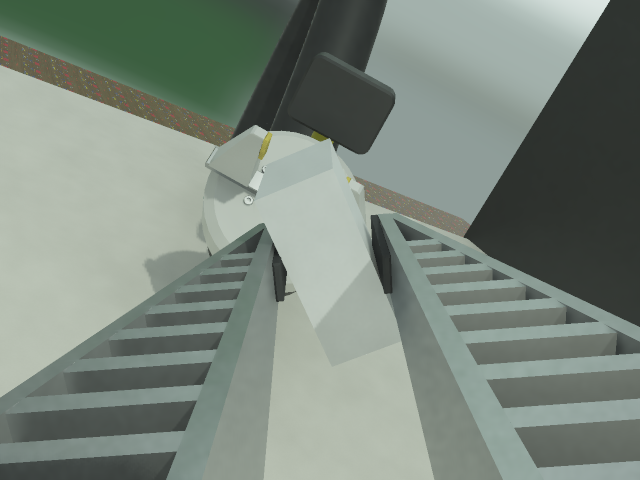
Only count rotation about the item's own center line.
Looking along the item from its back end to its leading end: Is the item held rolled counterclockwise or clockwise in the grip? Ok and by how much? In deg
18° counterclockwise
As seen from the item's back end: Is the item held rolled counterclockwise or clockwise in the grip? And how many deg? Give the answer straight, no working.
18° counterclockwise
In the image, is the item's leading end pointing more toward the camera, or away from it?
away
